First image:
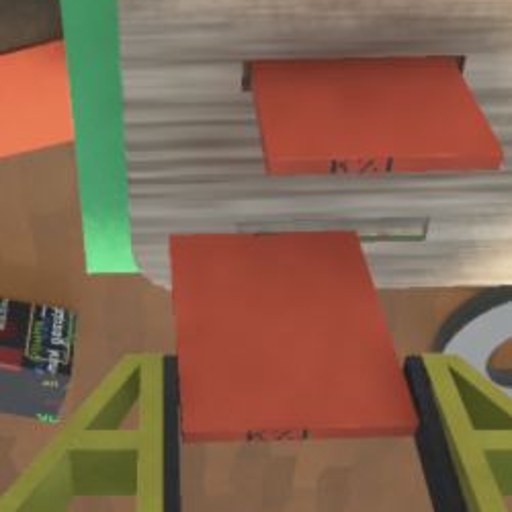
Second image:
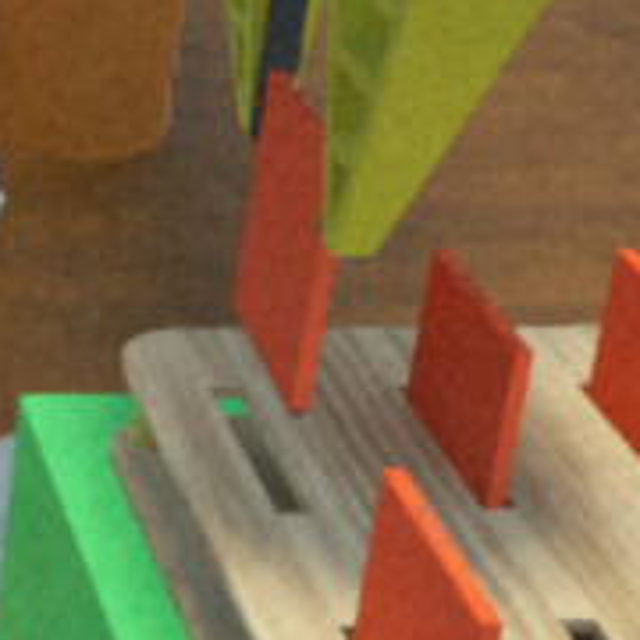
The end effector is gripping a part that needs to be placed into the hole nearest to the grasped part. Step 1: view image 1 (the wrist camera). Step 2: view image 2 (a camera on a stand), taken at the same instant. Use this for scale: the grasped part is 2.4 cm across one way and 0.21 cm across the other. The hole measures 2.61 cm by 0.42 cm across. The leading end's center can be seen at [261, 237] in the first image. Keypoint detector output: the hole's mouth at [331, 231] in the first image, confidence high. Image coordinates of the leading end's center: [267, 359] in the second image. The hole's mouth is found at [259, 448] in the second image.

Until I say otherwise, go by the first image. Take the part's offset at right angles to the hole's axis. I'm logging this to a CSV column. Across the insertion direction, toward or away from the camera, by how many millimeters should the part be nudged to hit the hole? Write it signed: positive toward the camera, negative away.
-5.8
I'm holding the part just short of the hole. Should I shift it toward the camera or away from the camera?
I should shift it away from the camera.
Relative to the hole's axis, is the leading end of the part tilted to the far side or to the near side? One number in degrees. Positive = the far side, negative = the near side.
0
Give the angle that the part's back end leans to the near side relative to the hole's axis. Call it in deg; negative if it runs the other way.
0
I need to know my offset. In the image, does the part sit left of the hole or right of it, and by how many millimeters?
Left of it, 9.1 mm
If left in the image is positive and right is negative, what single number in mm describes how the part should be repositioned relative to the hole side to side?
-9.1 mm
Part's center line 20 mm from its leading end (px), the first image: [283, 349]
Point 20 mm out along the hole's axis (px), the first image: [357, 334]
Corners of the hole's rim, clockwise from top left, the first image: [236, 220], [430, 216], [425, 241], [234, 245]
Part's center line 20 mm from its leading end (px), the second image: [293, 208]
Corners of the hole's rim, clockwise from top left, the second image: [208, 388], [242, 387], [314, 513], [277, 514]
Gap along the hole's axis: 5.6 mm
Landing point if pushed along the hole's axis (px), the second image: [261, 400]
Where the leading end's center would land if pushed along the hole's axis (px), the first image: [257, 211]
